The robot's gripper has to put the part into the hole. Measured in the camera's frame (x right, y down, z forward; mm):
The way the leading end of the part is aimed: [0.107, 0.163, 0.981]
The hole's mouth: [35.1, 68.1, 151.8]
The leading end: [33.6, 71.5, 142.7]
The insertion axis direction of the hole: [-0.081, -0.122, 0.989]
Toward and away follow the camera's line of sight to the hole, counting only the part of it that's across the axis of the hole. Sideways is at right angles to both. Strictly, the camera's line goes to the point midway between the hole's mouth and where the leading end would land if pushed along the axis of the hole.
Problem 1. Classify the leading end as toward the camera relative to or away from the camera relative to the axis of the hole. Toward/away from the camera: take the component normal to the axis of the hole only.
Away
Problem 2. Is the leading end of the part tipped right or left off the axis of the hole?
Right
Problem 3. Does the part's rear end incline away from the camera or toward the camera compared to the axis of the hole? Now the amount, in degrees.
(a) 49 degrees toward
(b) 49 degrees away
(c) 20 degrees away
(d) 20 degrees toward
d
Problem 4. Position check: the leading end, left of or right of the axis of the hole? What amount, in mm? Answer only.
Left, 3.0 mm
